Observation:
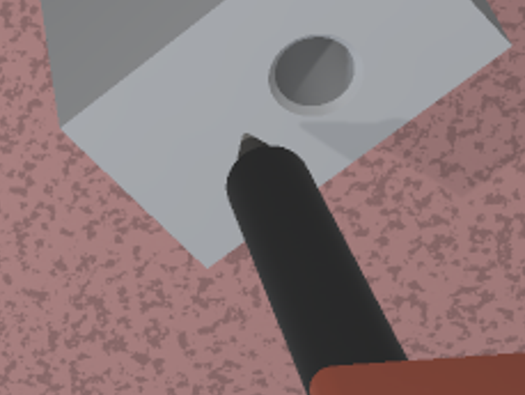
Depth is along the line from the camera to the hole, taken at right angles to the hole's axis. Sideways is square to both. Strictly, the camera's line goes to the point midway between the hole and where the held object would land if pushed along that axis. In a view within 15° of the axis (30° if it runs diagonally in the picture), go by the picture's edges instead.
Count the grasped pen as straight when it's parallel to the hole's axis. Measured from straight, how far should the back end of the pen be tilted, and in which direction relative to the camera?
12°, away from the camera
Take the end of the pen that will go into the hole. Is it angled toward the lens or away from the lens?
Away from the lens
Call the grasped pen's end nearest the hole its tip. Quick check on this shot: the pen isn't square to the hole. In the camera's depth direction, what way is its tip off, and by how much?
Away from the camera, 12°
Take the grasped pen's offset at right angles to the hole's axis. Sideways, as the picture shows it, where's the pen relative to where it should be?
Too far left
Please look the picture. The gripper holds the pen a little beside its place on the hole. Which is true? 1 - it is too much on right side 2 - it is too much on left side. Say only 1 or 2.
2
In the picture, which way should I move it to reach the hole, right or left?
right
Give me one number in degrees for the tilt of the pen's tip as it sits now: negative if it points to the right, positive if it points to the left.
+3°
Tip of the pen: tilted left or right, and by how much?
Left by 3°
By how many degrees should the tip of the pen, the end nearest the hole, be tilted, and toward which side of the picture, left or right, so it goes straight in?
3° to the right
